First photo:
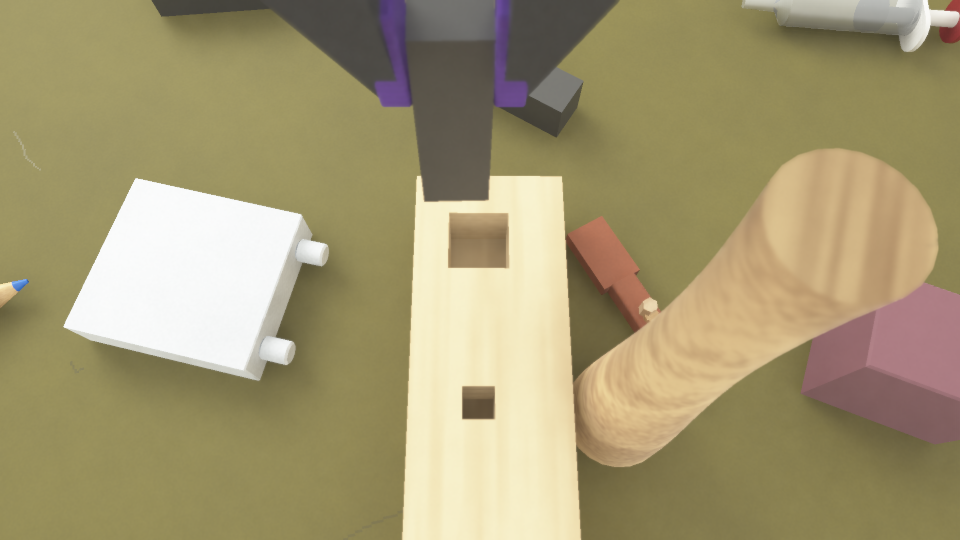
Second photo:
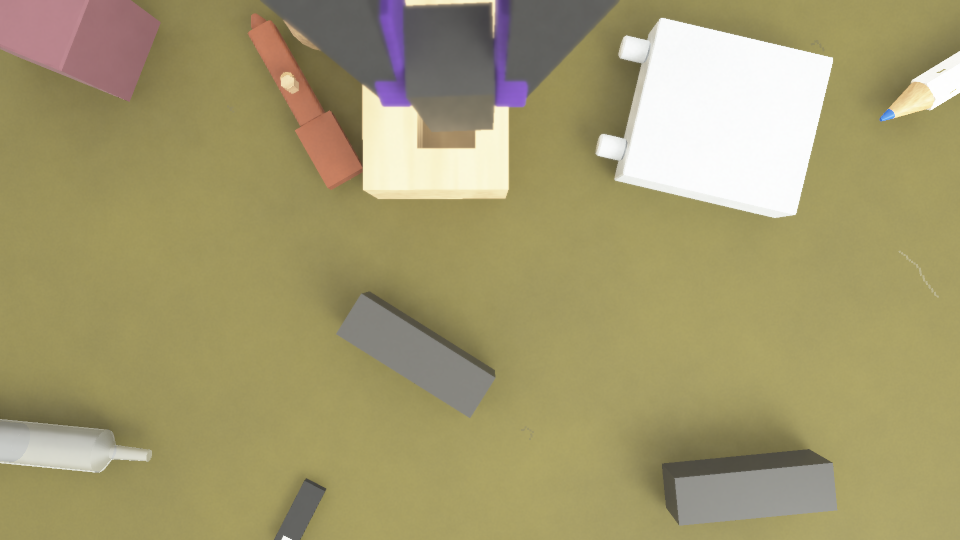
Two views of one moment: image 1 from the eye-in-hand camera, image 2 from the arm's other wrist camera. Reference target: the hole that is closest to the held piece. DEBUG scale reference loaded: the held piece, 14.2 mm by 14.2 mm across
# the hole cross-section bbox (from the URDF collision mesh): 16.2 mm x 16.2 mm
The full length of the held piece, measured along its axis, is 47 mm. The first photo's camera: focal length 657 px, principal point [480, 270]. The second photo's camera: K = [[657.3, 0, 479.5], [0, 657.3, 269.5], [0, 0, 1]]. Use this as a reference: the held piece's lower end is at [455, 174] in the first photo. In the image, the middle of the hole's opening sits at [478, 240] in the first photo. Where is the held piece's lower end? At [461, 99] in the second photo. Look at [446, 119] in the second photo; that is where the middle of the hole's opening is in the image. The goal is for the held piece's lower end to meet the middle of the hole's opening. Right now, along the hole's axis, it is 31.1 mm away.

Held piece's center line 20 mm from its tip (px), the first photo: [453, 116]
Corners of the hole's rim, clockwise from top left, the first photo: [448, 212], [508, 212], [509, 268], [447, 268]
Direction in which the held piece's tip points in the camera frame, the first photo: [-0.01, 0.44, 0.90]
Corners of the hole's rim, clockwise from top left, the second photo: [417, 89], [475, 89], [475, 148], [417, 148]
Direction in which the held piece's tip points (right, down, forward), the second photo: [0.01, -0.09, 1.00]
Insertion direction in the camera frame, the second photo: [0.01, -0.01, 1.00]
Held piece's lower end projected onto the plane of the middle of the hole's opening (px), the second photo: [465, 127]
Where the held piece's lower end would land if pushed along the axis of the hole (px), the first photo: [459, 232]
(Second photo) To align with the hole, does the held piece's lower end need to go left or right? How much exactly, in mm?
5.2 mm left
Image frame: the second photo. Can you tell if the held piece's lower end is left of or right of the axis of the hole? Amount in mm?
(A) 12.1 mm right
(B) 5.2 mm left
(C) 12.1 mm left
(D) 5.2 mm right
D
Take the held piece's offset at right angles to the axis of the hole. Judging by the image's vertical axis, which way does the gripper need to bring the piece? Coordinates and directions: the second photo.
Up
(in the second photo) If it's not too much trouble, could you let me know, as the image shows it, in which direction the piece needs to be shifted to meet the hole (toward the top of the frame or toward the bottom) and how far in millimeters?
Toward the top of the frame, 2.2 mm
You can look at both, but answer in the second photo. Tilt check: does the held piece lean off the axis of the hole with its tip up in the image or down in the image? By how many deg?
5° up
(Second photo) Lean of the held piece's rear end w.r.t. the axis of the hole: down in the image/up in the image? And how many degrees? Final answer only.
5° down
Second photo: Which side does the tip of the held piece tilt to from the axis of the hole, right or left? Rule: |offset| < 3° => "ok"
ok
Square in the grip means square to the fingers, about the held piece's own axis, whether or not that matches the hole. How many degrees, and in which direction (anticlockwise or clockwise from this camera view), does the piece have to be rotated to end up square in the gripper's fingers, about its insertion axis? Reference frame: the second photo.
2°, clockwise
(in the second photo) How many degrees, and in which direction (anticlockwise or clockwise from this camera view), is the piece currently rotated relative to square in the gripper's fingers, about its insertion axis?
2°, anticlockwise
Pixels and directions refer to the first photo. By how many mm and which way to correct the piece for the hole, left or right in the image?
5.2 mm right
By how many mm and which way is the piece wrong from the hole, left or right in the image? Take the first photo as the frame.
5.2 mm left
